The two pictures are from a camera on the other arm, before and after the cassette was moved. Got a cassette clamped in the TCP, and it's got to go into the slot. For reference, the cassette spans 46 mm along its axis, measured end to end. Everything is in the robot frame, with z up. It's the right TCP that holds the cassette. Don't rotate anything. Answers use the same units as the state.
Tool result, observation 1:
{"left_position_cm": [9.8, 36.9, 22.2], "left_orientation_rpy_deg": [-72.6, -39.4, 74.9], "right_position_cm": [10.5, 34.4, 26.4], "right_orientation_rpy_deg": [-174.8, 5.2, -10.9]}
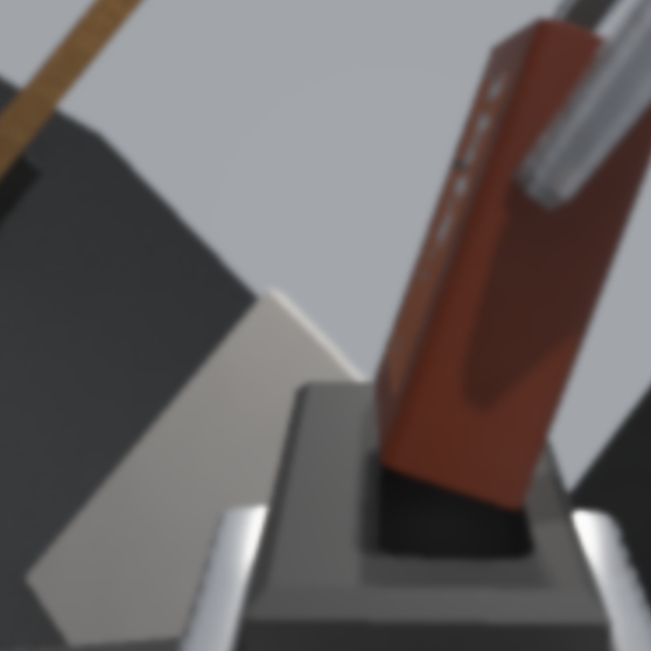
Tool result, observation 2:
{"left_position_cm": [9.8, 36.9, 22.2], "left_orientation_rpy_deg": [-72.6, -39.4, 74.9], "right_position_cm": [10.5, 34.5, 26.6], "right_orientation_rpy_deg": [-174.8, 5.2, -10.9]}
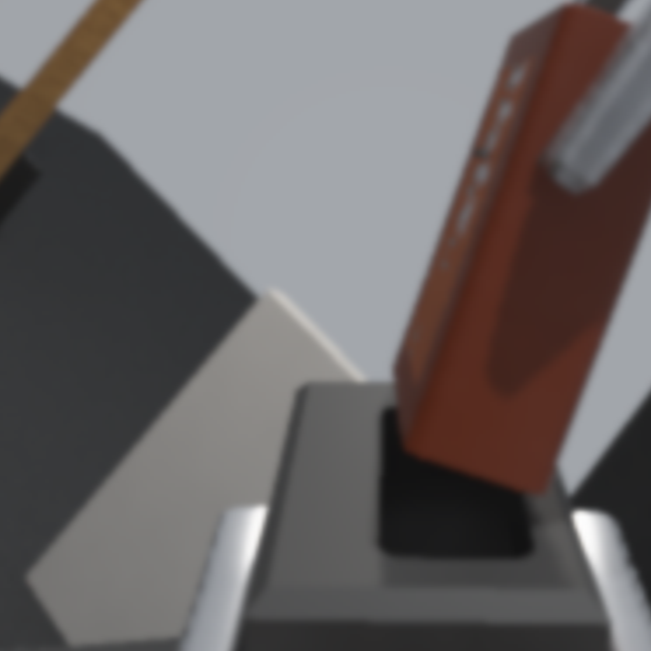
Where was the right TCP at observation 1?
[10.5, 34.4, 26.4]
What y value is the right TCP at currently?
34.5
